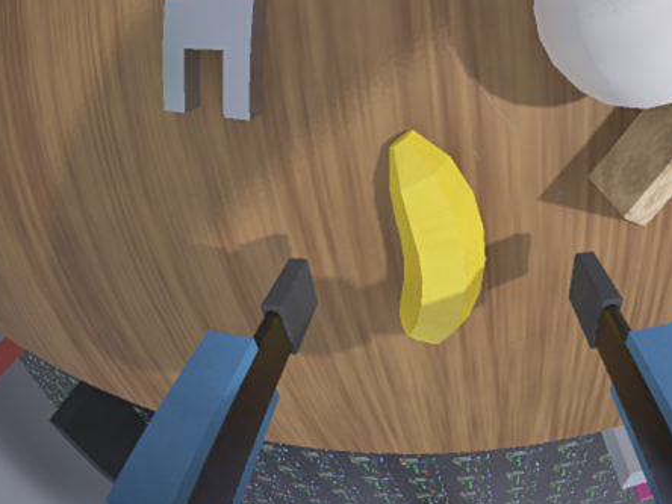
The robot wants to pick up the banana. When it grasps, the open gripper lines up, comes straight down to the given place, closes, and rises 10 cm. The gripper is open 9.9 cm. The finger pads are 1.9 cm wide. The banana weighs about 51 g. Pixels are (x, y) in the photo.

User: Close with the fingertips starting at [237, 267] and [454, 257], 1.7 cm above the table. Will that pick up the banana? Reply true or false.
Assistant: false
